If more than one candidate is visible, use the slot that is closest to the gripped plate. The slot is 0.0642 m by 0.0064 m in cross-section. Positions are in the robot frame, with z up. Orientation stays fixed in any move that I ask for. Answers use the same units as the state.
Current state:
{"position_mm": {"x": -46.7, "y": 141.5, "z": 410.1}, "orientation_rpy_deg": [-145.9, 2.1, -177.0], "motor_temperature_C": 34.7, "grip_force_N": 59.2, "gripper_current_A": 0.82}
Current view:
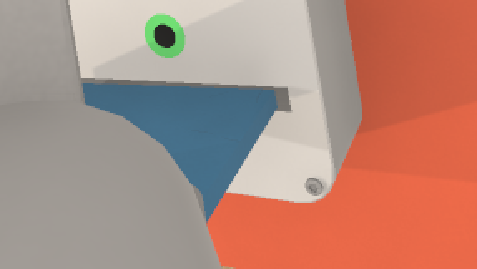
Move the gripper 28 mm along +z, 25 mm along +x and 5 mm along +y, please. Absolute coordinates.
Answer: {"x": -21.7, "y": 146.5, "z": 438.1}
